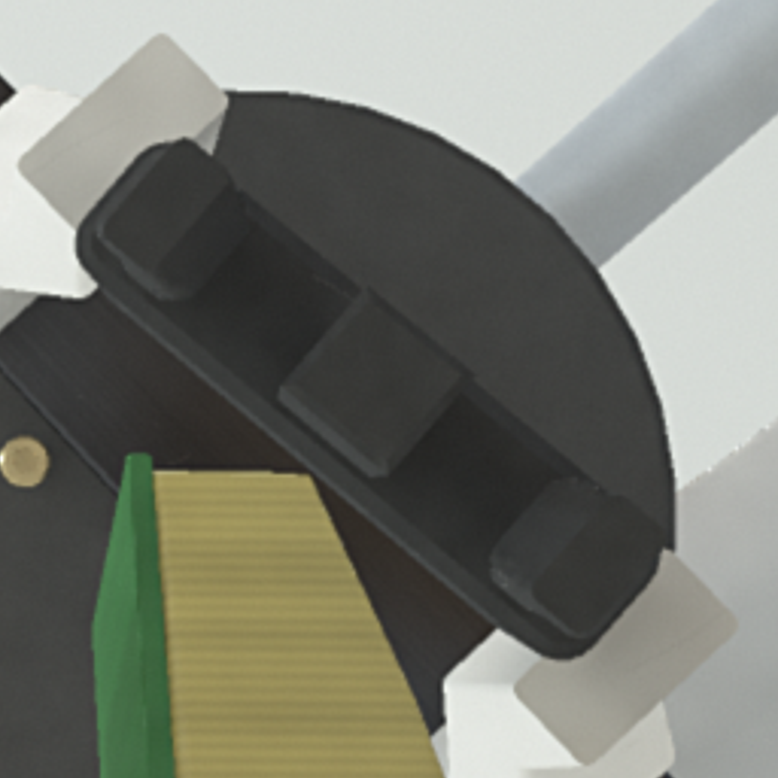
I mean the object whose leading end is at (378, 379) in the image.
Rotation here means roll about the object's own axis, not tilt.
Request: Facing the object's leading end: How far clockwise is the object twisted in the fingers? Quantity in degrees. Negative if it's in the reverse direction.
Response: -6
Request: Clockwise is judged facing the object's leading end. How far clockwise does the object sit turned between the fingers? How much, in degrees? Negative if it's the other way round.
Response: -6
